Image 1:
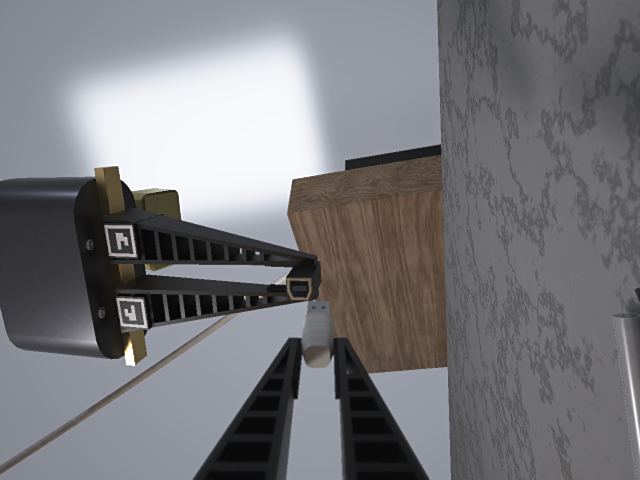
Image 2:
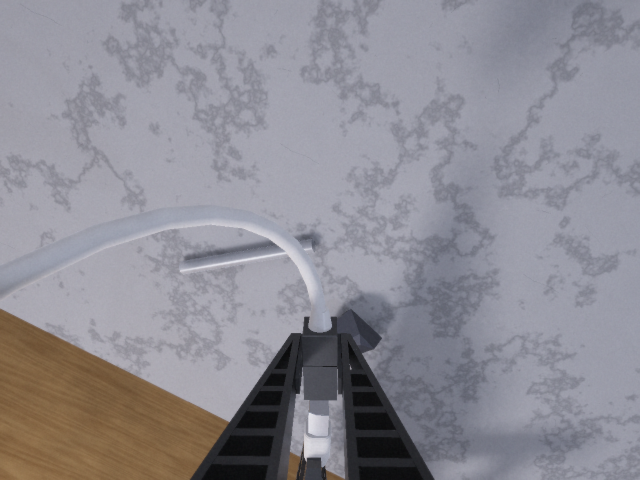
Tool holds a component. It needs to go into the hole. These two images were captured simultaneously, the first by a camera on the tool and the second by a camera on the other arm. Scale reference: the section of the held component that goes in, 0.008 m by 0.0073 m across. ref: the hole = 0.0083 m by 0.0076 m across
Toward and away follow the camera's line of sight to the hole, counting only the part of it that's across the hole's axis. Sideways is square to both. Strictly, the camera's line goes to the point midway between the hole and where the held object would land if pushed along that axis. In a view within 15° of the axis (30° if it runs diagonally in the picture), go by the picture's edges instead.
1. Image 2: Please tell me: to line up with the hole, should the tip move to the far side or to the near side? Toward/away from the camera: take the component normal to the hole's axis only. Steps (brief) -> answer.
Image 2: tip at (318, 405), hole at (320, 388)
Image 1: tip at (318, 309), hole at (299, 289)
Let g be the gap along the axis, d the offset away from image 2's camera, and s the offset to the right in image 2
s ≈ -0.7 mm
In image 2 it looks 6.2 mm out along the axis: 0.75 g - 0.66 d = 6.2
In image 1 it looks 10.3 mm across the axis (right is positive): 0.88 d - 0.48 s = 10.3
Solving: g = 18.2 mm, d = 11.3 mm
Answer: Near side

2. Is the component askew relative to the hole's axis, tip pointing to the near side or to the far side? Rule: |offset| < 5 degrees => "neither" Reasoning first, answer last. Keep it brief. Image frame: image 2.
Tip at (318, 405)
30 mm back along its center line: (316, 455)
If it were straight, that would be at (319, 465)
The difference has a component of 9.2 px to the far side
At about 2.15 px/mm, that's 9.2 / 2.15 = 4.3 mm
Its rear end leans asin(4.3 / 30) = 8° that way, so its tip points to the near side
Answer: Near side

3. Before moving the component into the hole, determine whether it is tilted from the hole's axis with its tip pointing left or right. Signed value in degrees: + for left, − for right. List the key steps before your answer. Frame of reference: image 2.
Tip at (318, 405)
30 mm back along its center line: (316, 455)
If it were straight, that would be at (319, 465)
The difference has a component of 3.0 px left
At about 2.5 px/mm, that's 3.0 / 2.5 = 1.2 mm
Its rear end leans asin(1.2 / 30) = 2° that way, so its tip points right
Answer: -2

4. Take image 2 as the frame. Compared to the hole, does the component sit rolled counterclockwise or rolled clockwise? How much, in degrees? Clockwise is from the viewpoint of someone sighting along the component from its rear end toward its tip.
2 degrees clockwise

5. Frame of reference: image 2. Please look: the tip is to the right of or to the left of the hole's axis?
Left

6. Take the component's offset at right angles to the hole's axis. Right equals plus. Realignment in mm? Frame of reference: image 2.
0.7 mm

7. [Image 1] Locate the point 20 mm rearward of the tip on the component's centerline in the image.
(318, 336)

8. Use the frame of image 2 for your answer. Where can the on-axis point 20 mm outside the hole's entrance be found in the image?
(321, 434)

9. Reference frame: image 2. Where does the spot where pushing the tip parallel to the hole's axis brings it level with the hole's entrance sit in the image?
(318, 365)

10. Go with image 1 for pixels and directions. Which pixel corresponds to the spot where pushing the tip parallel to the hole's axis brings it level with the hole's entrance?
(325, 292)
